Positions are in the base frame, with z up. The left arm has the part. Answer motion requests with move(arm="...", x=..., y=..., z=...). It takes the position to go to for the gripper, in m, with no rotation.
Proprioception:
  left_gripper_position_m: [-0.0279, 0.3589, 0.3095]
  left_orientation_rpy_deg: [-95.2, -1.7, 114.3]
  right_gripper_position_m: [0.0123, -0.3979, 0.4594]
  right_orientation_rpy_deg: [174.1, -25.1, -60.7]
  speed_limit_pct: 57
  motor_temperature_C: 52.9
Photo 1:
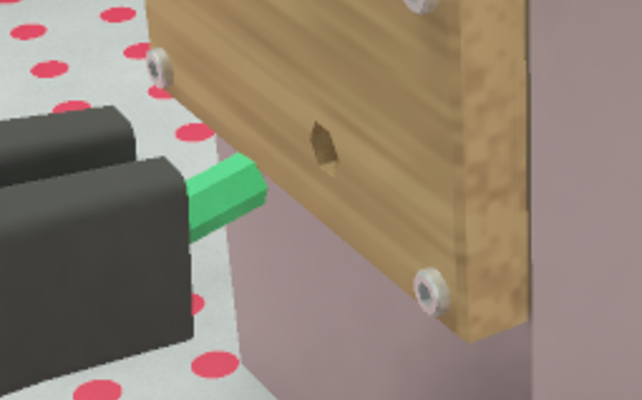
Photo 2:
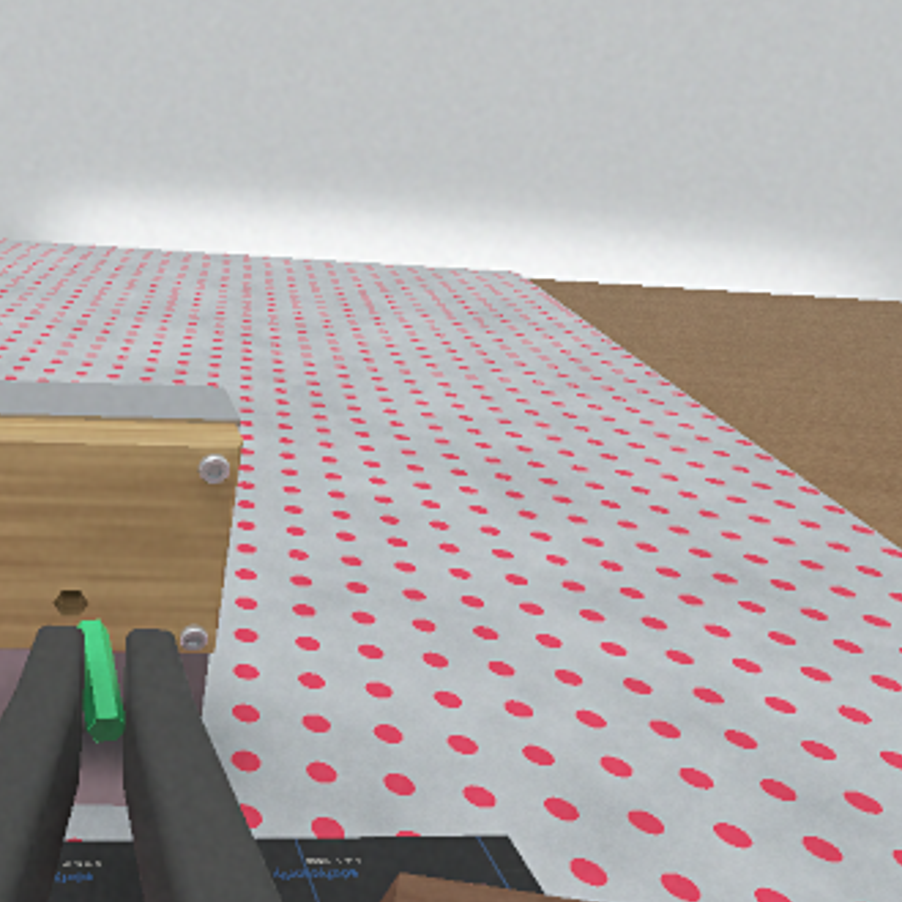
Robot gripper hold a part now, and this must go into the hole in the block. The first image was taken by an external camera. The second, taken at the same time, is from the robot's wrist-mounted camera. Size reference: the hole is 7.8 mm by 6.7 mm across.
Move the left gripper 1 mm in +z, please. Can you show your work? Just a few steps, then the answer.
Now at [-0.0279, 0.3589, 0.3095]
Move by [0.0000, 0.0000, 0.0010]
x: -0.0279 + 0.0000 = -0.0279
y: 0.3589 + 0.0000 = 0.3589
z: 0.3095 + 0.0010 = 0.3105
=> move(arm="left", x=-0.0279, y=0.3589, z=0.3105)
